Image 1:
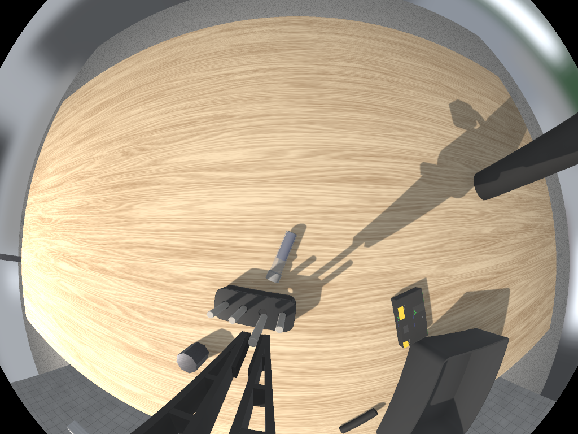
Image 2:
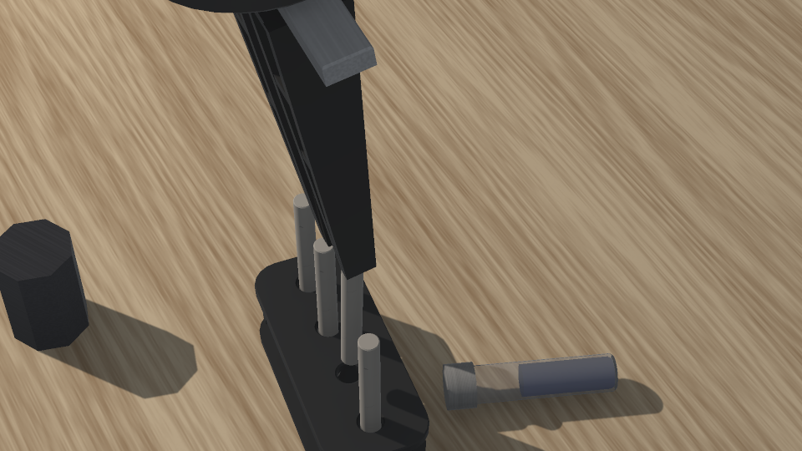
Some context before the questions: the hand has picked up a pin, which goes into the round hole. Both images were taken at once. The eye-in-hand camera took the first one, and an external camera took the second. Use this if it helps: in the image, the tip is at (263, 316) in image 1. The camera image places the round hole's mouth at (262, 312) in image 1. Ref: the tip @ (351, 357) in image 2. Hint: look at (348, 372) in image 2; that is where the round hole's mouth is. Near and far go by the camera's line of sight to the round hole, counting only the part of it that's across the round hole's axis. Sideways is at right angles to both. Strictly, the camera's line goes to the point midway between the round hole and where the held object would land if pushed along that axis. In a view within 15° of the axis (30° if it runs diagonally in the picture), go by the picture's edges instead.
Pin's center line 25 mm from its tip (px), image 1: (260, 324)

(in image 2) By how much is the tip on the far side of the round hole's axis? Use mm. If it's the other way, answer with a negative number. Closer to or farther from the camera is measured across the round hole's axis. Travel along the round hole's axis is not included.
-3.0

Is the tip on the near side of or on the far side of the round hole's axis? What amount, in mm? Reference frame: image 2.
3.0 mm to the near side
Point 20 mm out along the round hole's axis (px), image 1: (259, 318)
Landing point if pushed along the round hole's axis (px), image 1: (265, 313)

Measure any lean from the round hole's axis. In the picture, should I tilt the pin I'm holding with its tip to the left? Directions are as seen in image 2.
No

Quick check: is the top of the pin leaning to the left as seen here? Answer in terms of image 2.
No.

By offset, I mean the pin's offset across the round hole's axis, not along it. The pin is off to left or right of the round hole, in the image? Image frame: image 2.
Right

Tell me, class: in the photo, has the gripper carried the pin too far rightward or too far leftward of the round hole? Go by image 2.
It has carried it too far rightward.
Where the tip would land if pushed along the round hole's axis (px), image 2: (352, 379)

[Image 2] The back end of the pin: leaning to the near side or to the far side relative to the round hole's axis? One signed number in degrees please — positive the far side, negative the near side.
-1
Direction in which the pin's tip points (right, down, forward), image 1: [-0.01, 0.21, 0.98]
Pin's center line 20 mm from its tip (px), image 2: (351, 319)

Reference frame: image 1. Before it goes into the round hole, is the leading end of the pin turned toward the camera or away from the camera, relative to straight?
away
